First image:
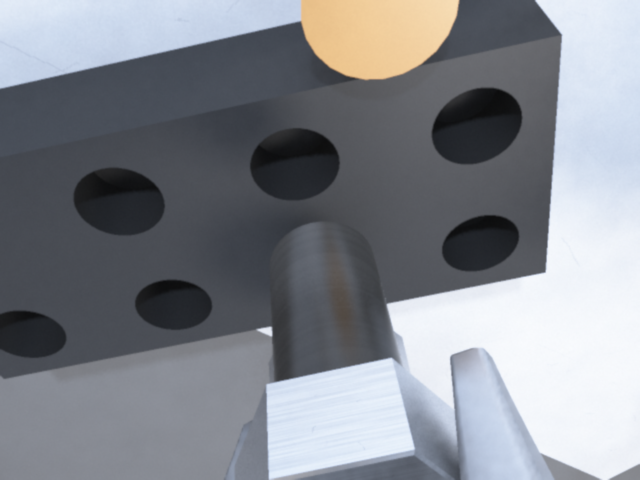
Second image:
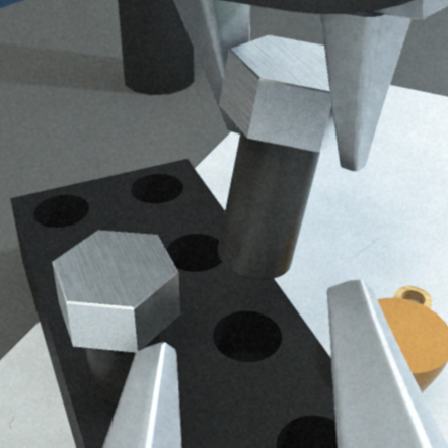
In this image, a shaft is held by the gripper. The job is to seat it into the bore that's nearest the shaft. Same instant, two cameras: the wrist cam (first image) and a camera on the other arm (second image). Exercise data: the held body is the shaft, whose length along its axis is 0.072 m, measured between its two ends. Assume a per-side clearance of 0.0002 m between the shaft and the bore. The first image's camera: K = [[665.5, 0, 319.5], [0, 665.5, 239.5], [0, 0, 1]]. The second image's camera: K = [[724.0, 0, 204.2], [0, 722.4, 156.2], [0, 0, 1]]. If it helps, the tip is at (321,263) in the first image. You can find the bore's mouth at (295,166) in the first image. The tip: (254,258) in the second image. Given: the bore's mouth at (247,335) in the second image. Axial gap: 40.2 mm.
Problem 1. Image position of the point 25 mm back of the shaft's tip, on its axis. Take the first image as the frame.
(332,332)
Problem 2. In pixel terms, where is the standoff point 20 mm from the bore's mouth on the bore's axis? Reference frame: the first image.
(300,211)
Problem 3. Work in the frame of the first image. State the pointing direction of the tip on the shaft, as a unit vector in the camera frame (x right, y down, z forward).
[-0.09, -0.55, 0.83]
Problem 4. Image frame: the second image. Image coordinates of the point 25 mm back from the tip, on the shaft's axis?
(268,196)
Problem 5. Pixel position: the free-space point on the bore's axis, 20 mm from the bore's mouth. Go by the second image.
(248,295)
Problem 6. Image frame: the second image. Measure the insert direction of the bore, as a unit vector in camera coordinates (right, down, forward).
[0.02, 0.85, 0.53]
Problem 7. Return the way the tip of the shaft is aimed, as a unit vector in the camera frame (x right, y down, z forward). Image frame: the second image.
[-0.15, 0.86, 0.50]
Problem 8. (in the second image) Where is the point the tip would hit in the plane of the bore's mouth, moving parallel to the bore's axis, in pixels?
(251,342)
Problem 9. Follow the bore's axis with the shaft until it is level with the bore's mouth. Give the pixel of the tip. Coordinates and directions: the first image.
(308,163)
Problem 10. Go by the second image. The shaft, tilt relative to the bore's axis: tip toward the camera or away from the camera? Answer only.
Toward
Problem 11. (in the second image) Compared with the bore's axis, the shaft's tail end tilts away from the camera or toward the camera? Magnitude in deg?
Away, 2.8°
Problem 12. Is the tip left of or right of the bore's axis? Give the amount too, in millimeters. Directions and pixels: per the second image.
Right, 1.7 mm
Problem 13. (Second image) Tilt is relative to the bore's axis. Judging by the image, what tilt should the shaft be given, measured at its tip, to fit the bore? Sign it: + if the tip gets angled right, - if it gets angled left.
9.1°
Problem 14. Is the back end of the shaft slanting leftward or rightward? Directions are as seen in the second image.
It slants rightward.
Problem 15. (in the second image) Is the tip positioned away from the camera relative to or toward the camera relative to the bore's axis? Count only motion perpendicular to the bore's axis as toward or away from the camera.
Toward
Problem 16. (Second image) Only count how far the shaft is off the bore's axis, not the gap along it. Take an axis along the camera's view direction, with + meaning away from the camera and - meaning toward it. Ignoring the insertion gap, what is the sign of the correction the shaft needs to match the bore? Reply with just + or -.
+
